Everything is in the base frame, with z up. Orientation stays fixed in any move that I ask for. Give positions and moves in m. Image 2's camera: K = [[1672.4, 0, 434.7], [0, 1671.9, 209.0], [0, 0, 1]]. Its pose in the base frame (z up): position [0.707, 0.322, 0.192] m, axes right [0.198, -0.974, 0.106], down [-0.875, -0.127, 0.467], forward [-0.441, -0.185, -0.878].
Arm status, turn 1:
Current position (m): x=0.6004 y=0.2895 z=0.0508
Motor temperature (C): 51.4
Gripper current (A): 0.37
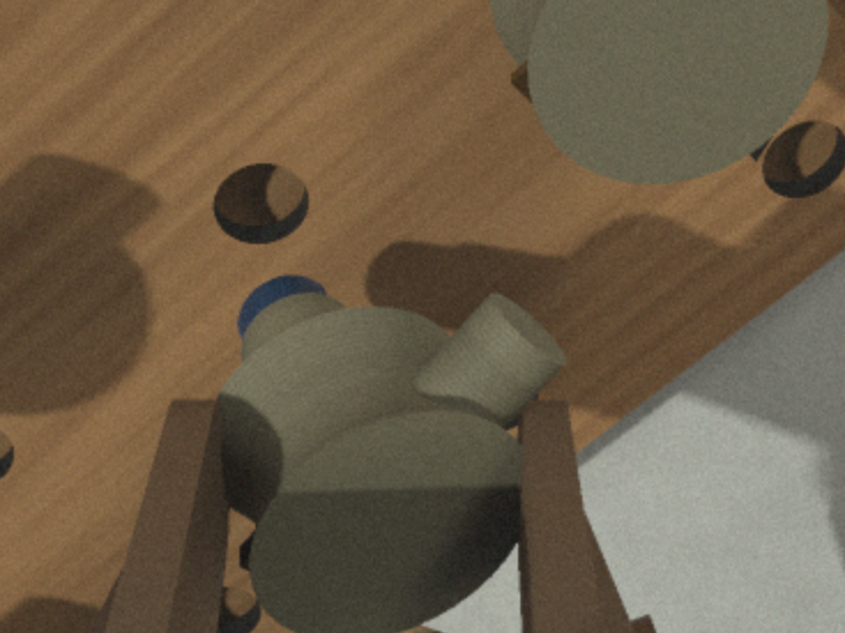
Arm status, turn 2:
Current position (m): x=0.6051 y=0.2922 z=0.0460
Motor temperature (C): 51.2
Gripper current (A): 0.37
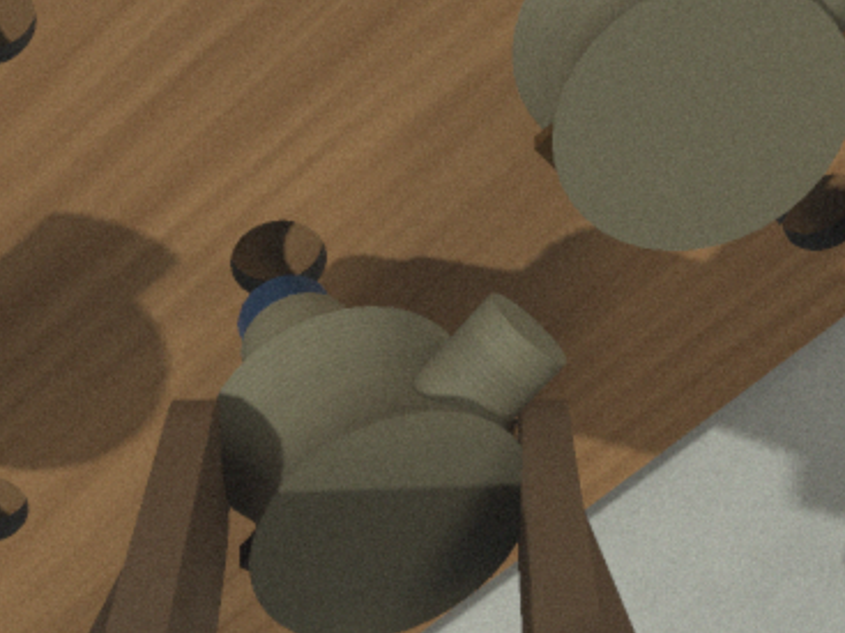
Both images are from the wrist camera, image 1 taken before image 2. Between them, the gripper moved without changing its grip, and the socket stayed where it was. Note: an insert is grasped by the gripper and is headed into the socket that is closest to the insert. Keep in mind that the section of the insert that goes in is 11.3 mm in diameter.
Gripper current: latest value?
0.37 A
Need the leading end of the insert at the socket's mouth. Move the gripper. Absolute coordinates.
x=0.6083 y=0.2930 z=0.0394
